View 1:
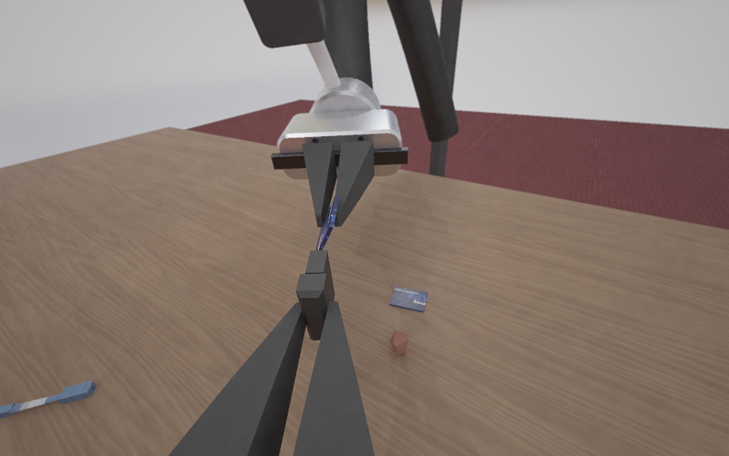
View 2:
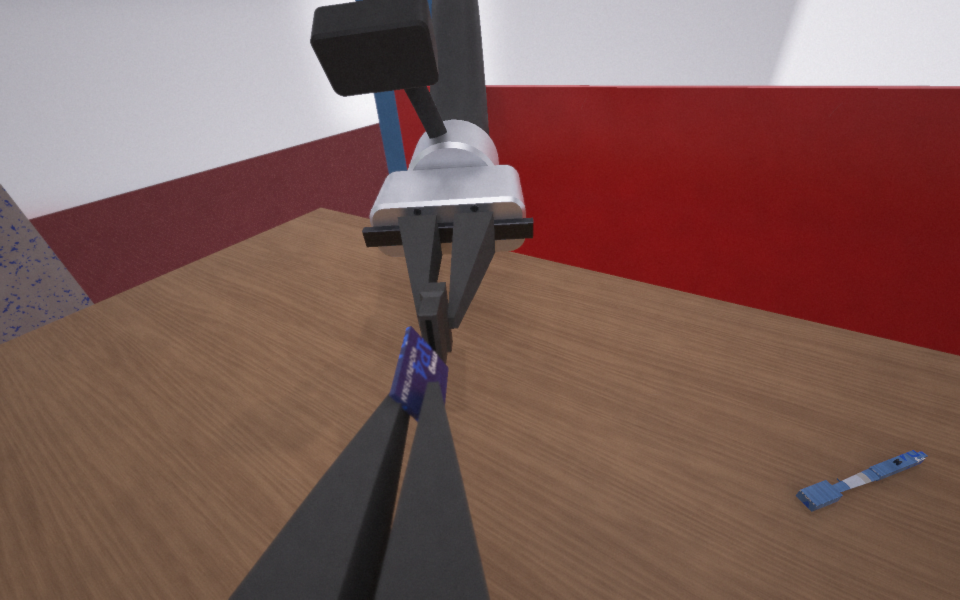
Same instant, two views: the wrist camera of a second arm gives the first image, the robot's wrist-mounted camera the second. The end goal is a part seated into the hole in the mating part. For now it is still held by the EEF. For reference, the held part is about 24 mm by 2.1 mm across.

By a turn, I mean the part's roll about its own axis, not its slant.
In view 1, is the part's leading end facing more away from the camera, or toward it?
toward

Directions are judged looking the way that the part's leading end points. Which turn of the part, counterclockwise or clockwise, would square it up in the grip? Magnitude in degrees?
28° clockwise
